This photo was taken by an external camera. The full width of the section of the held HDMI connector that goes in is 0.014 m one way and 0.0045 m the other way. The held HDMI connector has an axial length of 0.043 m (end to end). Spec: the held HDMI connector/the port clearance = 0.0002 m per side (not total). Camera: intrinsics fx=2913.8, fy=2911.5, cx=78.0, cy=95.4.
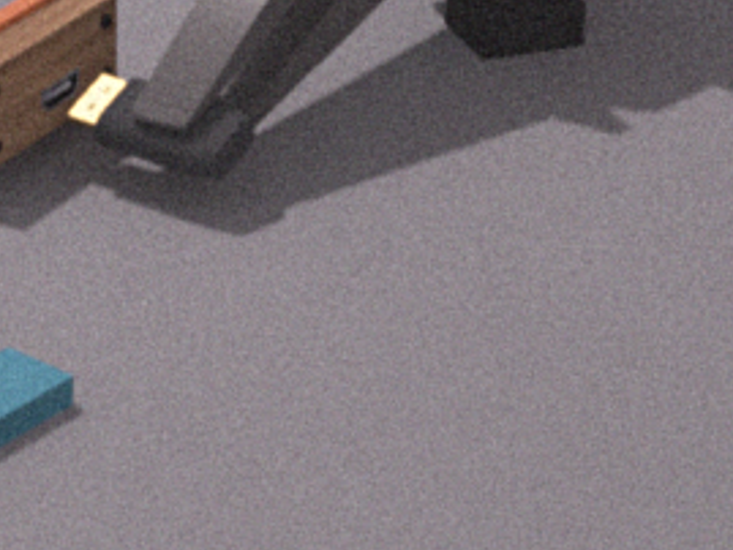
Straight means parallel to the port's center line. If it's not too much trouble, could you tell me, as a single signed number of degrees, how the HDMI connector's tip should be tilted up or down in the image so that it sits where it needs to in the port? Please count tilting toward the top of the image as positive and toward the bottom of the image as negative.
-3°
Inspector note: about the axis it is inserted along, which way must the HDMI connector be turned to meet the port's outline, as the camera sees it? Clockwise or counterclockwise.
clockwise
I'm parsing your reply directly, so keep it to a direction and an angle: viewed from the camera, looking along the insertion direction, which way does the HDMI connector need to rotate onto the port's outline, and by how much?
clockwise 21°
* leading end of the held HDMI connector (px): [87, 100]
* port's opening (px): [60, 91]
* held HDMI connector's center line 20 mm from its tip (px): [154, 122]
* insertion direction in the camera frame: [-0.83, -0.22, 0.51]
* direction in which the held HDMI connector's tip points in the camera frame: [-0.78, -0.25, 0.57]
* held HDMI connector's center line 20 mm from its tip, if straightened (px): [159, 119]
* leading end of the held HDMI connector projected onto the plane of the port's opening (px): [58, 93]
